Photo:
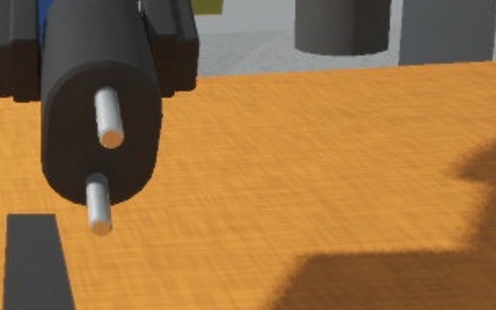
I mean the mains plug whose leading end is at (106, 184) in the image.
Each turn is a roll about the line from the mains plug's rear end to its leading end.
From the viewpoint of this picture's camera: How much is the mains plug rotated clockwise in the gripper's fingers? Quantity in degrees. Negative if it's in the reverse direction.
6

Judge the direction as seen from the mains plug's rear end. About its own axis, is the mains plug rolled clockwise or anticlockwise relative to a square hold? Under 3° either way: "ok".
Anticlockwise

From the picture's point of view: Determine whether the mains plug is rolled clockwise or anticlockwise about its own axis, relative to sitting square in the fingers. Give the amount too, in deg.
6° clockwise

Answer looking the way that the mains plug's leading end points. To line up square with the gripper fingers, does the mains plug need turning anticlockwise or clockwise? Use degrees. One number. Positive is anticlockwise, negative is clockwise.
-6
